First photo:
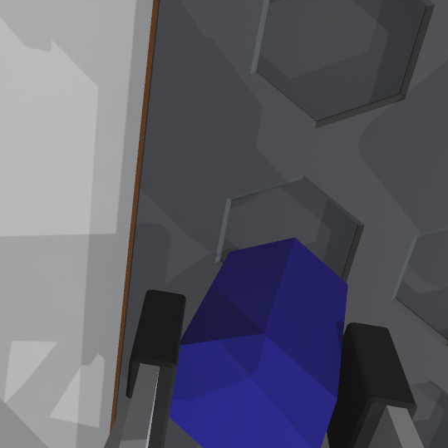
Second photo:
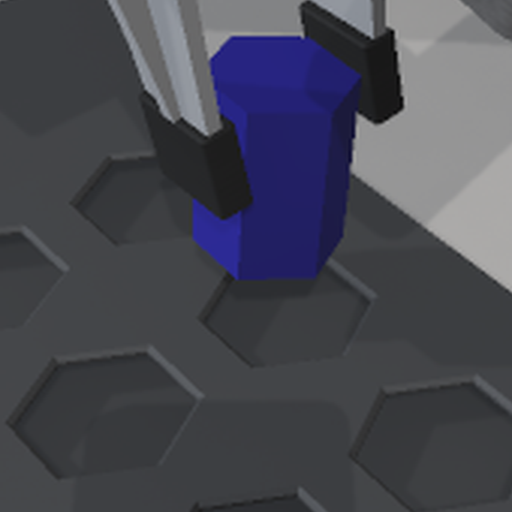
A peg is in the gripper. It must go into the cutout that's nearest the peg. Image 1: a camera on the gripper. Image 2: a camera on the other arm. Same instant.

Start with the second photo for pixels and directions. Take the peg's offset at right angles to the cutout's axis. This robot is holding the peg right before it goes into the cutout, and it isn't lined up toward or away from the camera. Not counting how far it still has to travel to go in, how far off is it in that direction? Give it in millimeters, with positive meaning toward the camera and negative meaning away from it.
-3.6 mm

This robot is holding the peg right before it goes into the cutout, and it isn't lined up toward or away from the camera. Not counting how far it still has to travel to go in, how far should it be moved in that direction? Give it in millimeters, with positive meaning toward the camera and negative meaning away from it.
+3.6 mm

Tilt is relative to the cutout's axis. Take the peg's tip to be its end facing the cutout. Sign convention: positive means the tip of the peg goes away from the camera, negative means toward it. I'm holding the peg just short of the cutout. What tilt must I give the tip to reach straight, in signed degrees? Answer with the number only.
2

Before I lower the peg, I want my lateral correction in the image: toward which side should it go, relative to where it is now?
The right.

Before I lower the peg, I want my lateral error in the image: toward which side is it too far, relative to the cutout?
The left.

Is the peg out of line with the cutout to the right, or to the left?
left

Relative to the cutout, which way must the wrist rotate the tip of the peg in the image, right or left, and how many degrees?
Right, 8 degrees
